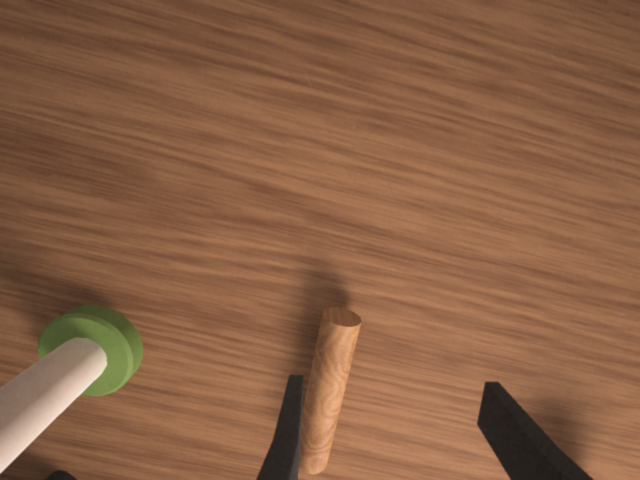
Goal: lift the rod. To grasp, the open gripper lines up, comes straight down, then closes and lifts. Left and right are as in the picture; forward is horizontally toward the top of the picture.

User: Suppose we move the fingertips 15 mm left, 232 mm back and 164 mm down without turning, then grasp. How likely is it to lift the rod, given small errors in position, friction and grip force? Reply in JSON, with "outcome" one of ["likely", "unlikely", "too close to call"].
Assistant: {"outcome": "unlikely"}

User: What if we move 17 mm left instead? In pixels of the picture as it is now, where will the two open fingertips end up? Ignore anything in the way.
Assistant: (259, 397) and (437, 403)
